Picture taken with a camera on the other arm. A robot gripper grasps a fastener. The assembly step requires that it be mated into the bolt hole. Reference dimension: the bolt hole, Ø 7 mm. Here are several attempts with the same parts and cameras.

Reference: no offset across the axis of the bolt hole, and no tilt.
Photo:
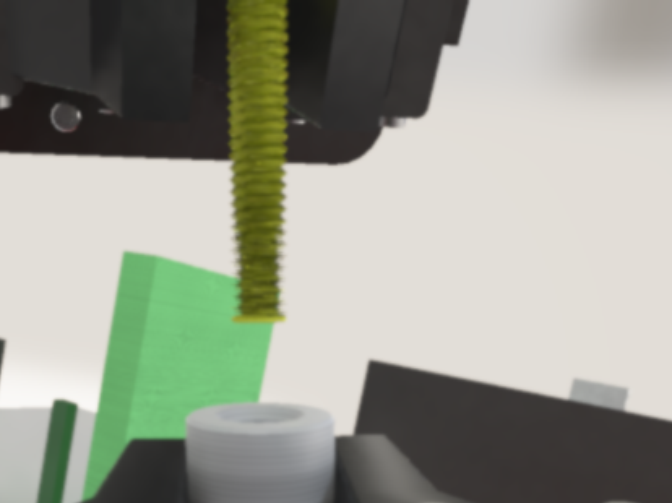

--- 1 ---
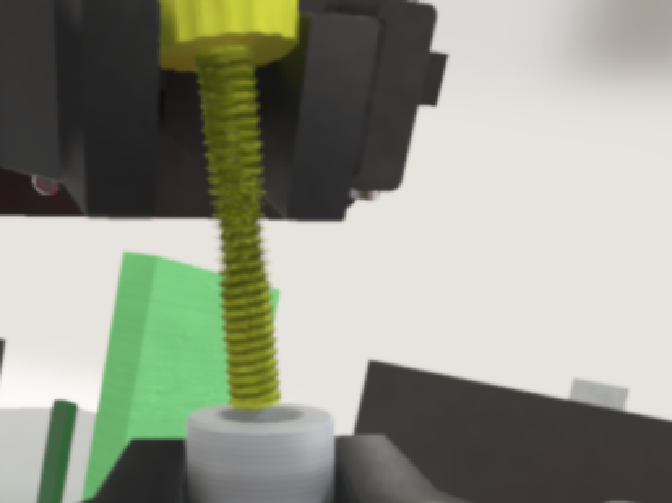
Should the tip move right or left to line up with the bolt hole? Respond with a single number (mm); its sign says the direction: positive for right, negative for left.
+0.5
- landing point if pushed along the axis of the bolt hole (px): [255, 411]
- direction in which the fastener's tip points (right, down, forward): [0.09, 0.97, 0.23]

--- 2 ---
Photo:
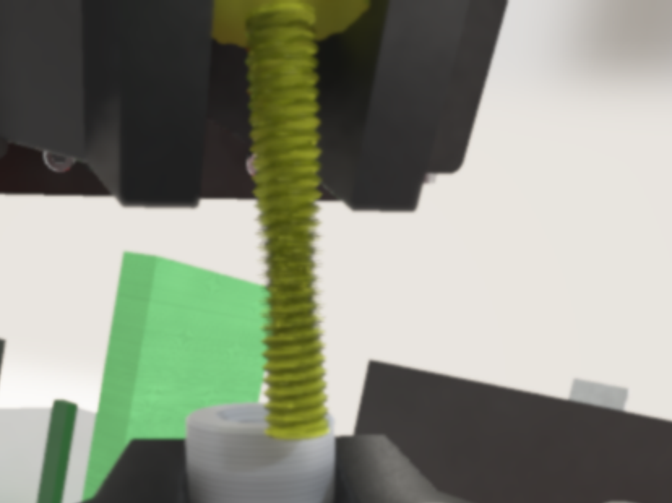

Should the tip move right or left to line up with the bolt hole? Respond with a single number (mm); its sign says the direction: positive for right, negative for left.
-3.7
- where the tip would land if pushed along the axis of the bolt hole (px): [297, 436]
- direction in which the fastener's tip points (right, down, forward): [0.06, 0.99, 0.16]

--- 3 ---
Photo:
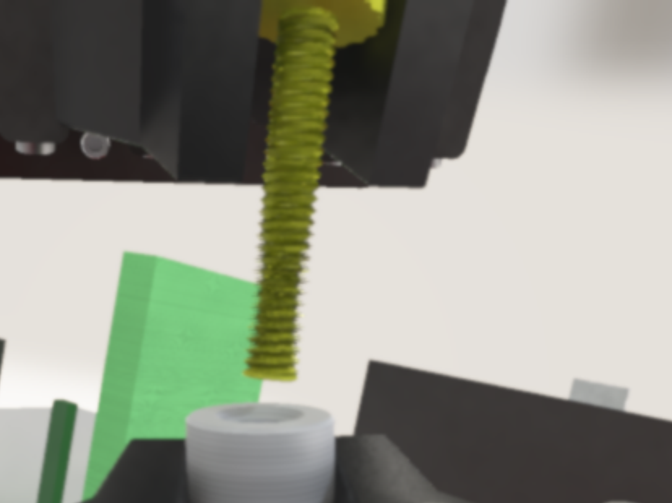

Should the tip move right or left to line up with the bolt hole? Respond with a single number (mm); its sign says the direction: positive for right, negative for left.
-1.1
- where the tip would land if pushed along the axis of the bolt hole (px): [270, 415]
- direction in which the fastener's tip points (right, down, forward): [-0.10, 0.99, 0.14]

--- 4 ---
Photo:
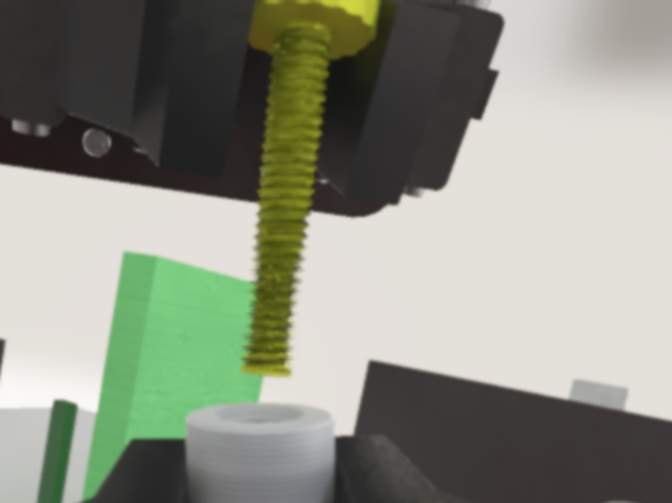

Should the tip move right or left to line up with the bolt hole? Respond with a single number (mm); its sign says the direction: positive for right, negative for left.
-0.6
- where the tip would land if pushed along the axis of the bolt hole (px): [265, 411]
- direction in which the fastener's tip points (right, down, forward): [-0.10, 0.99, 0.12]

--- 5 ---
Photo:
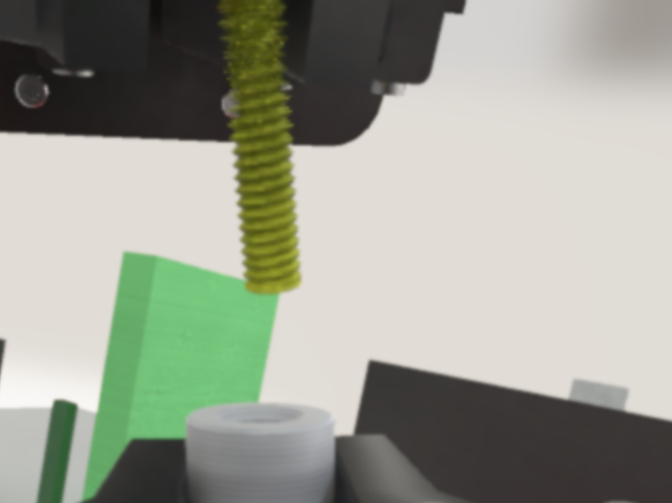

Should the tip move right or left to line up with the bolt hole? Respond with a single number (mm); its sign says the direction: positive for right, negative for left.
-1.4
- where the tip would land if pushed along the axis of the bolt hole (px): [273, 417]
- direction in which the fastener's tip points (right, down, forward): [0.10, 0.90, 0.43]

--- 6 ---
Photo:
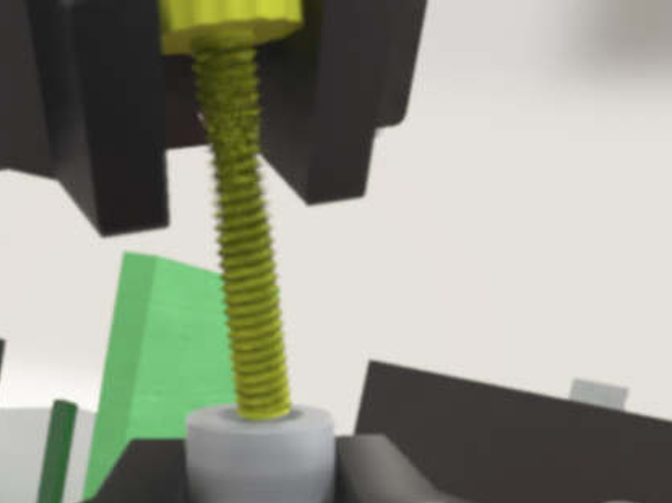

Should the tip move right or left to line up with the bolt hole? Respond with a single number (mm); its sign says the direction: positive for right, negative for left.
-0.5
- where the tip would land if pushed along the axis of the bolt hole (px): [264, 416]
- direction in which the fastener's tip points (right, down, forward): [0.12, 0.94, 0.32]

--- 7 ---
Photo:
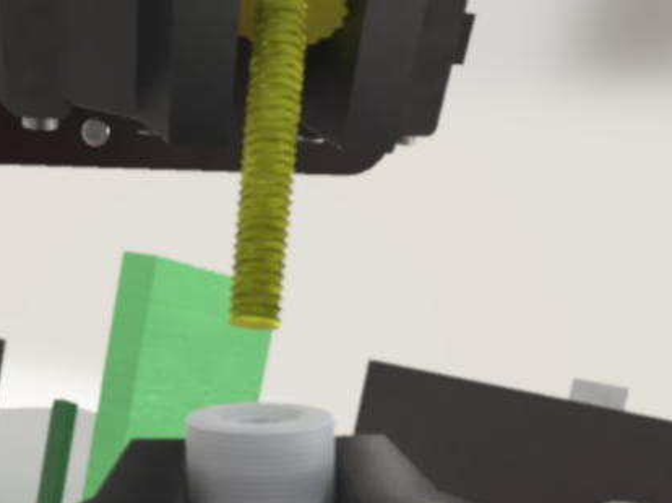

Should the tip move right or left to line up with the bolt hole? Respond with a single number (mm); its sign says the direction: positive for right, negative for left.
+0.6
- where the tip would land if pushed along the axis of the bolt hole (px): [254, 410]
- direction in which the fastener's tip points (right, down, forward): [-0.09, 0.99, -0.05]
